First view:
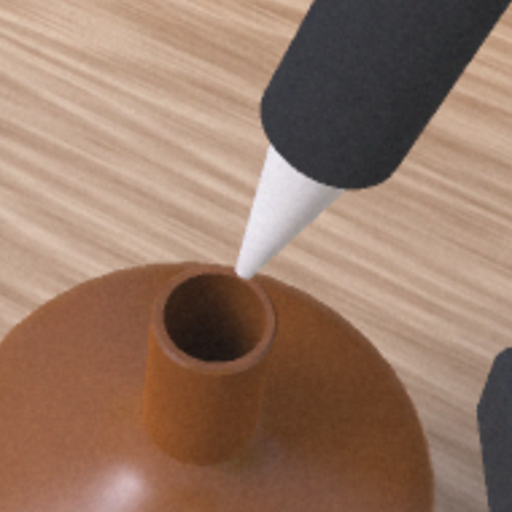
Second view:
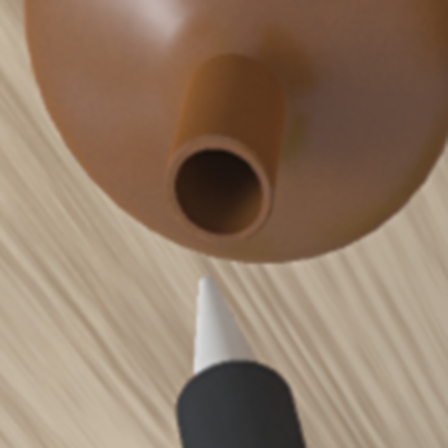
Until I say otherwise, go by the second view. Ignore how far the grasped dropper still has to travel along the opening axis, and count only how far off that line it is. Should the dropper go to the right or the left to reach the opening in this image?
The left
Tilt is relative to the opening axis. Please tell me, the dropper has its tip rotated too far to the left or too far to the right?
Too far to the left.
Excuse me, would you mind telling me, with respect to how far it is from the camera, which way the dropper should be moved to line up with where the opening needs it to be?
Nearer the camera
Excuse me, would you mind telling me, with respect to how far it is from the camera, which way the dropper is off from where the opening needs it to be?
Too far from the camera
